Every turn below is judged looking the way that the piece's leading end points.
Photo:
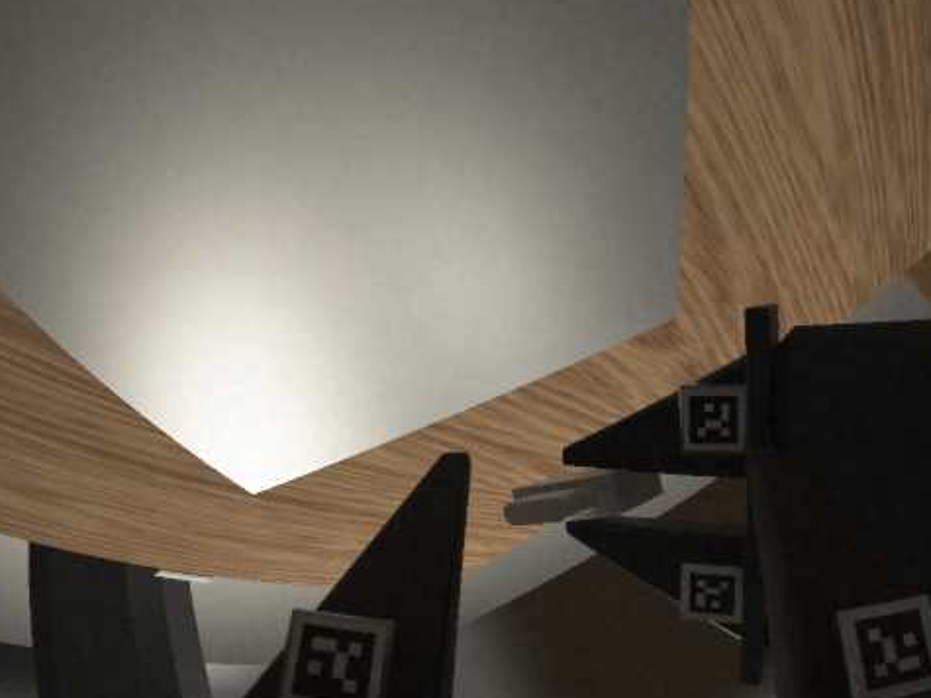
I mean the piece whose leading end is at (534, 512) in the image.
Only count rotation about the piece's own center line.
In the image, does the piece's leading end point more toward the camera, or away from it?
Toward

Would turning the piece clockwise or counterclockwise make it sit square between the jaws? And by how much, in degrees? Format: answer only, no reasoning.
Counterclockwise, 16.1 deg

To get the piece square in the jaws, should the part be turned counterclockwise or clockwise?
Counterclockwise
